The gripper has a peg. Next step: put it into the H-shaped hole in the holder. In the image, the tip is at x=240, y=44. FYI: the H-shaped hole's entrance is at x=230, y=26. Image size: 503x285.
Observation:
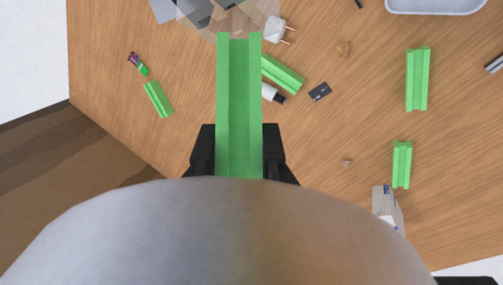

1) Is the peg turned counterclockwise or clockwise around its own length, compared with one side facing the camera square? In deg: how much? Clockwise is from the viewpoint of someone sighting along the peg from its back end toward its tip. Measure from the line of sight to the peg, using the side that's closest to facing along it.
3° counterclockwise
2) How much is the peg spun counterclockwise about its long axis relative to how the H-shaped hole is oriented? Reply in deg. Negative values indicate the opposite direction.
-34
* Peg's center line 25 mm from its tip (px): x=240, y=89
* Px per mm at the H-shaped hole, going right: 1.9
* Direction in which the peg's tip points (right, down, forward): [0.00, -0.99, 0.13]
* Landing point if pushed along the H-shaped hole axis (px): x=239, y=26
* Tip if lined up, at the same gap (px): x=230, y=44
